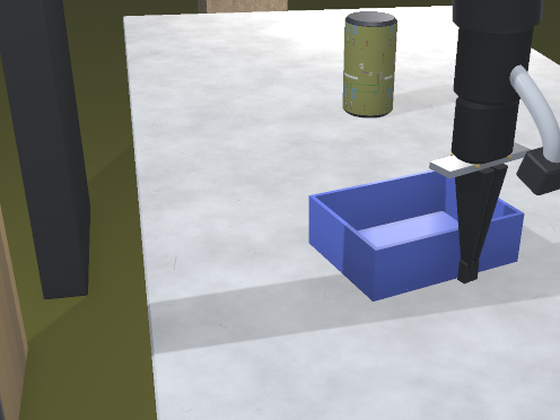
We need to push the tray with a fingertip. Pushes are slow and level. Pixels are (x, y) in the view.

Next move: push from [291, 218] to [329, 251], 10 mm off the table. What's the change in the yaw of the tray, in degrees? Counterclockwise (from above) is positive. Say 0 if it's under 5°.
21
